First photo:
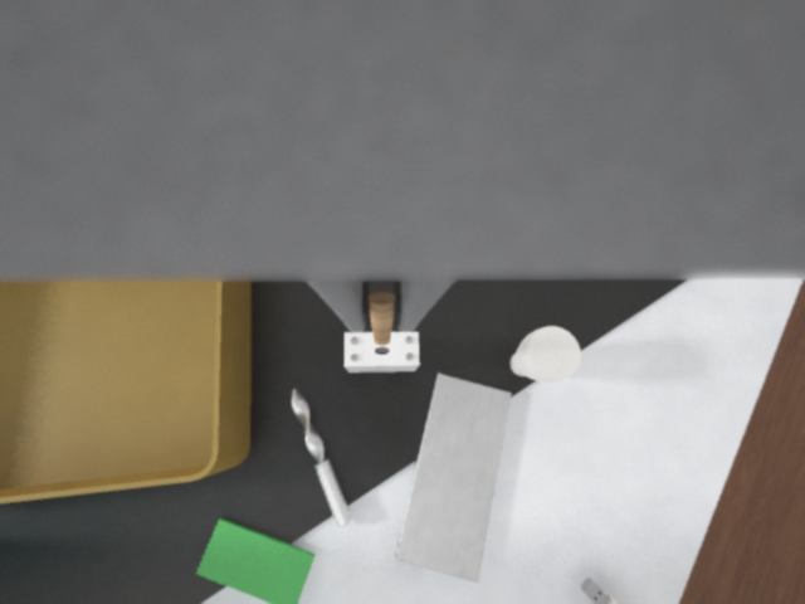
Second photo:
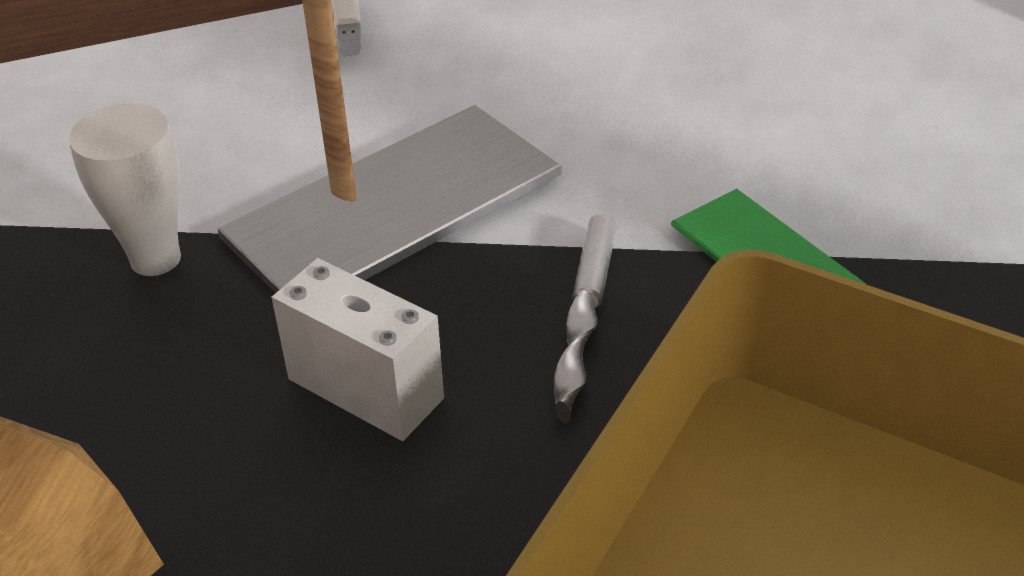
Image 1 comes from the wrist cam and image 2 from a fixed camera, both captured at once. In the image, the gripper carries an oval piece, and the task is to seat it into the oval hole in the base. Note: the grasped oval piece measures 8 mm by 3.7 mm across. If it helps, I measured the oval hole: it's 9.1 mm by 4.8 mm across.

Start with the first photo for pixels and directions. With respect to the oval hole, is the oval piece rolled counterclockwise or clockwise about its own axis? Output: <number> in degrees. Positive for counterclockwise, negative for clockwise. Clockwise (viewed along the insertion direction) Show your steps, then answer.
Across its tip, its midline runs from (374, 341) to (390, 341)
Matched to the oval hole, that would run from (374, 341) to (390, 341)
So it's rolled about 0°
Answer: 0
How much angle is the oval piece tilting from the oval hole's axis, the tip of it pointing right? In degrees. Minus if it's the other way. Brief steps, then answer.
Tip at (382, 341)
50 mm back along its center line: (382, 316)
If it were straight, that would be at (382, 316)
The difference has a component of 0.0 px left
At about 2.83 px/mm, that's 0.0 / 2.83 = 0.0 mm
Its upper end leans asin(0.0 / 50) = 0° that way
Answer: 0
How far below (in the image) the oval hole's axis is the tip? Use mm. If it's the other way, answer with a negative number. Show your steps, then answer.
Tip at (382, 341), oval hole at (382, 350)
Gap along the axis ≈ 36.8 mm
Pushed straight in, it lands at (382, 353)
Its miss has a component of 2.2 px toward the bottom of the picture
Scale that way ≈ 1.75 px/mm
Offset = 2.2 / 1.75 = 1.3 mm
Answer: +1.3
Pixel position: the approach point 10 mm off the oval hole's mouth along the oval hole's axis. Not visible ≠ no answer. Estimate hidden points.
(382, 348)
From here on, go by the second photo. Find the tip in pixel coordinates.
(343, 194)
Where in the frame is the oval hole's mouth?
(355, 303)
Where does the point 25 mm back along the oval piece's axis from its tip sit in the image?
(332, 112)
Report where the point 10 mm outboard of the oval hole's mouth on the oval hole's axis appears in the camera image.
(352, 276)
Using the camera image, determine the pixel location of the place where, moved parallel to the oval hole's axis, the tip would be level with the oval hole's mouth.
(358, 300)
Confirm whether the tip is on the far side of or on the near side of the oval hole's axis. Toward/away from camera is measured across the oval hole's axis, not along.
far side
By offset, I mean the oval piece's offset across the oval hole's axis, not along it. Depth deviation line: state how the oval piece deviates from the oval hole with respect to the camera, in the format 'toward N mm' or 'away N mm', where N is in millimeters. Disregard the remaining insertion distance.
away 0.9 mm
